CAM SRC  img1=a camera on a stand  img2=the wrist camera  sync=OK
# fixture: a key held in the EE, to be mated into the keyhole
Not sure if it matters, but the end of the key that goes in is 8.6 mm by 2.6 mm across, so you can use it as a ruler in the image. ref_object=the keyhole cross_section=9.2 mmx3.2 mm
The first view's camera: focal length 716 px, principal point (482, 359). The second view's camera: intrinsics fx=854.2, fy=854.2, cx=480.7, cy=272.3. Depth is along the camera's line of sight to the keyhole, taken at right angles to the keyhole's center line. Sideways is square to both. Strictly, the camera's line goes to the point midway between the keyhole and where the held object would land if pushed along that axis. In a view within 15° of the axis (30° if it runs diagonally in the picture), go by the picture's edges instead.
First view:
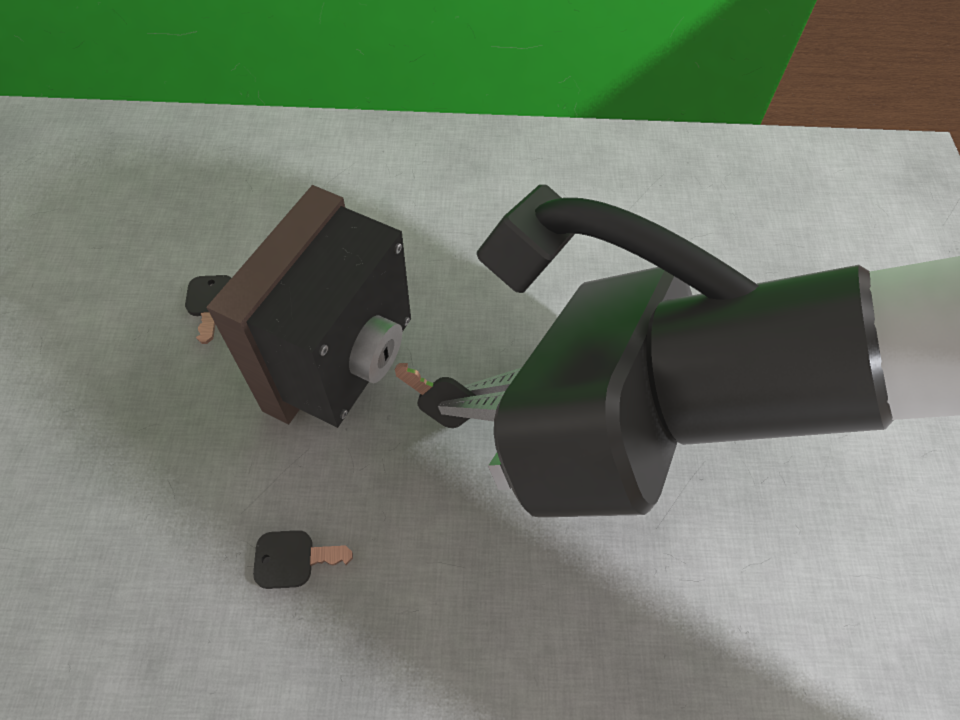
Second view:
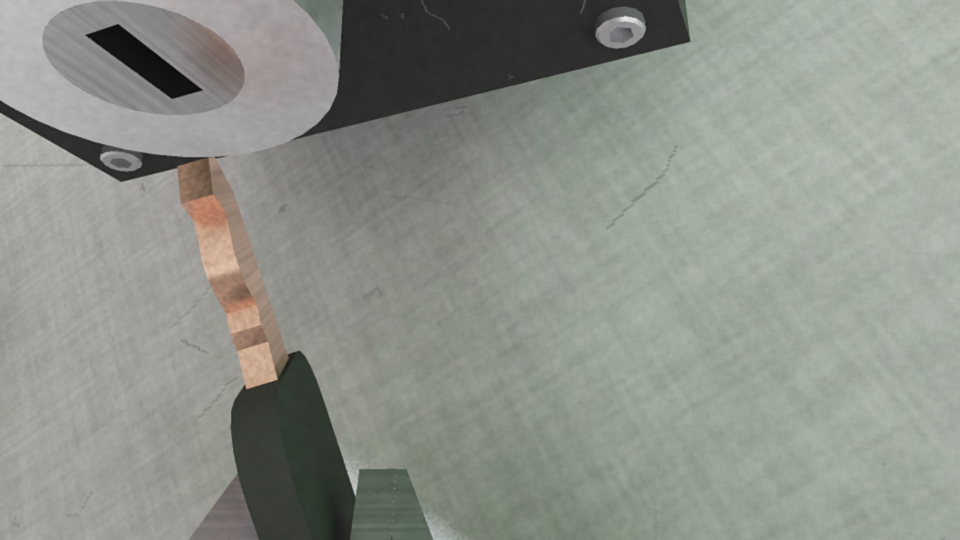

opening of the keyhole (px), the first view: (386, 353)
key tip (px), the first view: (396, 366)
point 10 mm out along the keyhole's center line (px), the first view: (405, 362)
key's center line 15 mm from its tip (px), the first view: (422, 384)
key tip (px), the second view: (196, 161)
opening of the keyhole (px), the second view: (147, 63)
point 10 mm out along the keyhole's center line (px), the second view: (129, 178)
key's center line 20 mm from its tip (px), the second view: (273, 389)
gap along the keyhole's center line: 5.2 mm
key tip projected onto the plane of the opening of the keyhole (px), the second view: (203, 107)
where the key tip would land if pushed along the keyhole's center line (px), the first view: (387, 361)
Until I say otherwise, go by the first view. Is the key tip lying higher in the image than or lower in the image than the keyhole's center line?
lower
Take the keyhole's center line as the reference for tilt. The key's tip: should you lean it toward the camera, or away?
away
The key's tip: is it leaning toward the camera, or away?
toward
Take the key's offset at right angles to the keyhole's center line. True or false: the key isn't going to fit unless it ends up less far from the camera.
True
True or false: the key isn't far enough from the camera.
False
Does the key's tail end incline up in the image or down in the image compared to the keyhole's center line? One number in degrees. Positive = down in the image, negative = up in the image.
+11
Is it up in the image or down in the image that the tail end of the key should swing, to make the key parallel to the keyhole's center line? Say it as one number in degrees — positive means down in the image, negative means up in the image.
-11
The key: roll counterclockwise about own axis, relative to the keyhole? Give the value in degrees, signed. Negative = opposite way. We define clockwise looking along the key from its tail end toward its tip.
-24
